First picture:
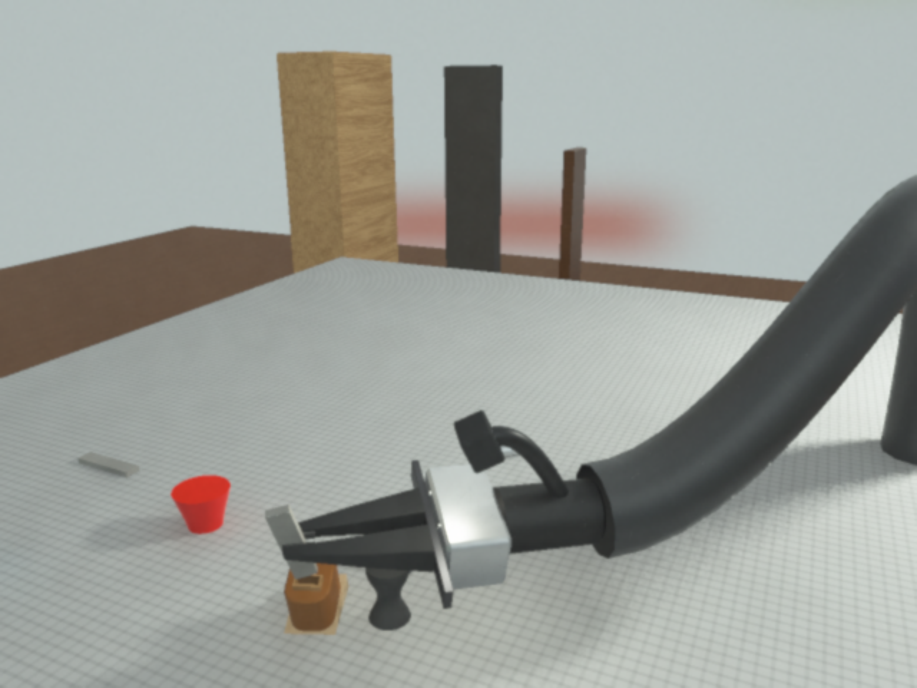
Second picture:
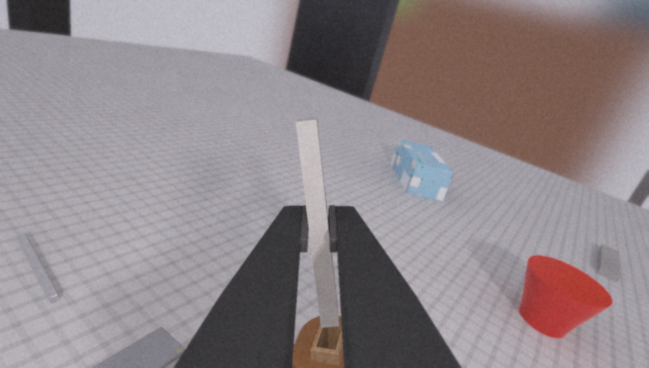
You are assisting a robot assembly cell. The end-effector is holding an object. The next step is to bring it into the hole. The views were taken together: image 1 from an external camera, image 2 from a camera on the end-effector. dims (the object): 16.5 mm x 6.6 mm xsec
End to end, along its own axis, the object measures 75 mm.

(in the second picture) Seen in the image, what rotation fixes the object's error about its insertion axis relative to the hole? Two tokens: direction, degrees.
clockwise 14
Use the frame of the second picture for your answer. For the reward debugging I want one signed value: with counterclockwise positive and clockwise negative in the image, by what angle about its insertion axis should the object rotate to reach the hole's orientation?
-14°
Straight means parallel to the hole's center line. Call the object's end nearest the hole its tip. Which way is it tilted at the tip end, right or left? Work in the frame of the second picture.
right
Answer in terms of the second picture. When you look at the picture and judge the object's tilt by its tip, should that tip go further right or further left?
The tip should go further left.
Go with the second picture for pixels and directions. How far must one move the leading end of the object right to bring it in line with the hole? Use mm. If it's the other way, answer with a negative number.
0.1
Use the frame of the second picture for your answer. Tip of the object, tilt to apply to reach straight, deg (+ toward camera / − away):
-7°
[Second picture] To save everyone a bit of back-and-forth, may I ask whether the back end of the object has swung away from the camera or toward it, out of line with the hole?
Away
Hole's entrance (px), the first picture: [307, 580]
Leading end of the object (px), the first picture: [306, 572]
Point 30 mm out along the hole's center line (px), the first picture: [301, 553]
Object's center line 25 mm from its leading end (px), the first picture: [297, 553]
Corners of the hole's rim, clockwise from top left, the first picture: [296, 575], [320, 575], [318, 584], [294, 584]
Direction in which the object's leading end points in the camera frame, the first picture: [0.13, 0.74, 0.66]
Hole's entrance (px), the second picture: [330, 331]
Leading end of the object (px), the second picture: [329, 314]
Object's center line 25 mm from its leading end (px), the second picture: [322, 254]
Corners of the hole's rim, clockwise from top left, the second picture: [326, 316], [344, 318], [335, 349], [315, 346]
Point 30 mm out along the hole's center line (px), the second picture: [327, 266]
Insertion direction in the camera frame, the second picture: [0.04, 0.94, 0.34]
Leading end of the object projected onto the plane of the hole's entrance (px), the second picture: [330, 332]
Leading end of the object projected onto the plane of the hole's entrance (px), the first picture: [307, 580]
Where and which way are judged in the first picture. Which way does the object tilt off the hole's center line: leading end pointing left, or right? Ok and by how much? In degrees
8 deg right
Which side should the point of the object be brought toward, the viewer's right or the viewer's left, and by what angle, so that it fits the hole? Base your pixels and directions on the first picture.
The viewer's left, 8°
